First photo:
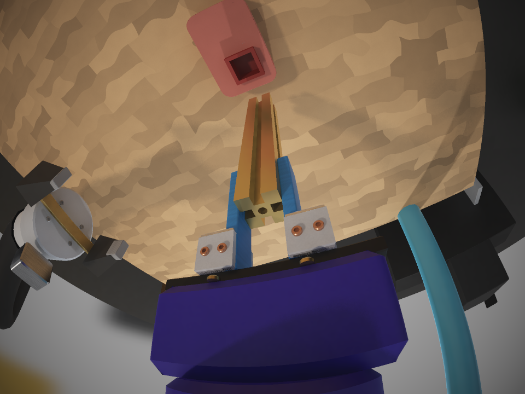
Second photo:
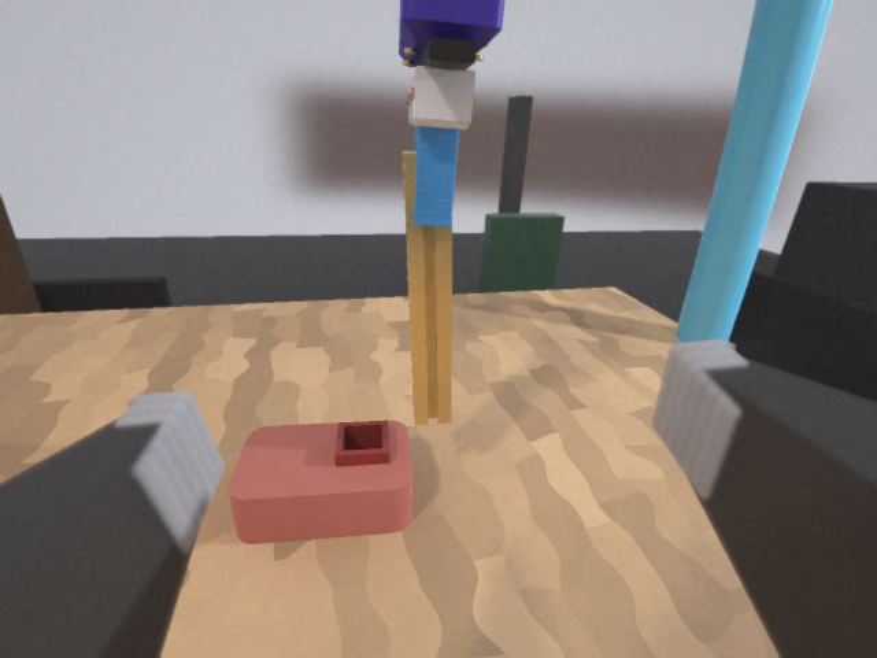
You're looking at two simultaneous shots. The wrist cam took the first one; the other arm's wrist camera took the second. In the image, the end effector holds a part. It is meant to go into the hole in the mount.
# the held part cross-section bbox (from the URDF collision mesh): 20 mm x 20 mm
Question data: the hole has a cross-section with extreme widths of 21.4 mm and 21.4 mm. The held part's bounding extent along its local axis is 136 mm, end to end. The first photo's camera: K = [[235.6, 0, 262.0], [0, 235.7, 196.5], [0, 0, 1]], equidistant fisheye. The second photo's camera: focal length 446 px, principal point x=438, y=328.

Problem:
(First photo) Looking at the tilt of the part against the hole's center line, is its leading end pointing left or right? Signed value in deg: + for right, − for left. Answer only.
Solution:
1
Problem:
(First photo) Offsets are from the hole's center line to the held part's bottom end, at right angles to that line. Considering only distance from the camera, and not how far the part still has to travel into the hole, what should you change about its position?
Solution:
Move it closer to the camera
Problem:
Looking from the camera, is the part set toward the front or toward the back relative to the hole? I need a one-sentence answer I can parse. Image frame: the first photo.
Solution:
It is set toward the back.
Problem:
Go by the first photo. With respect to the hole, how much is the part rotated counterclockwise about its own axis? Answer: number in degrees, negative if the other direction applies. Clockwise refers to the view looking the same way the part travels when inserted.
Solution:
-2
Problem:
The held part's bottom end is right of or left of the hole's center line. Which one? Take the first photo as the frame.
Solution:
right
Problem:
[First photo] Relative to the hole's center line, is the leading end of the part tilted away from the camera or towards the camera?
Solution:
away
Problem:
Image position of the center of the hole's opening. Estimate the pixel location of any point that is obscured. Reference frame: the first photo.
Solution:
x=244, y=66
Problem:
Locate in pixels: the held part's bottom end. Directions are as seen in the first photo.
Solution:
x=262, y=105
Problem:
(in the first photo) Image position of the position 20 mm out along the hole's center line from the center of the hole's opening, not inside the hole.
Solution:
x=243, y=71
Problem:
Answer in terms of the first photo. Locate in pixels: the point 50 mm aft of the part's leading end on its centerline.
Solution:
x=262, y=127
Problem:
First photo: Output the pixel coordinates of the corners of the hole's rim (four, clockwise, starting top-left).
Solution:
x=229, y=61, x=250, y=52, x=260, y=72, x=239, y=80
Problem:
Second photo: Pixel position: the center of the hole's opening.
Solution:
x=363, y=436
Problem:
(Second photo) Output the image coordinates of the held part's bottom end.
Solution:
x=431, y=413
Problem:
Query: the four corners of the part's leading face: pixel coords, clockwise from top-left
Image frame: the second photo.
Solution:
x=413, y=404, x=447, y=401, x=451, y=422, x=414, y=425
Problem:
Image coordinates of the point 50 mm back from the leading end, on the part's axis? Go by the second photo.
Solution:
x=430, y=332
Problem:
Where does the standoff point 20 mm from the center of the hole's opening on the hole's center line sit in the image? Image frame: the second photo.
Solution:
x=361, y=406
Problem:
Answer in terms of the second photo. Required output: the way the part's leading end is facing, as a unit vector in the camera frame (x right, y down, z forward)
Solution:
[0.01, 0.91, 0.42]
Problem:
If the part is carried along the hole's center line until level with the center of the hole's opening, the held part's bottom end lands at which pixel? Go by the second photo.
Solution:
x=431, y=431
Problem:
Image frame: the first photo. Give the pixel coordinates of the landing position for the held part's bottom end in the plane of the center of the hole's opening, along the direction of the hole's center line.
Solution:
x=262, y=100
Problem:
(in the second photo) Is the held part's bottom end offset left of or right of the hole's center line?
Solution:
right
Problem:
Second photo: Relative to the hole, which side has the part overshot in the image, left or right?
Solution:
Right
